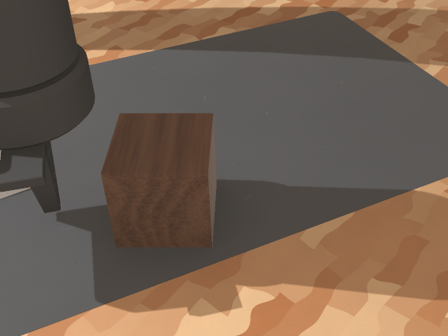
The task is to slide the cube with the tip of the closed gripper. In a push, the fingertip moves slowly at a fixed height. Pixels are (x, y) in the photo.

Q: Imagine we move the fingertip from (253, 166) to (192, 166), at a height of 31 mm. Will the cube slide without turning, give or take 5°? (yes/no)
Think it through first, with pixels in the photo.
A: In the photo, it goes mostly left.
The center of mass is at (165, 179).
The push's line passes above the center of mass.
Pushing left, above the center of mass, turns it counterclockwise.
Answer: no
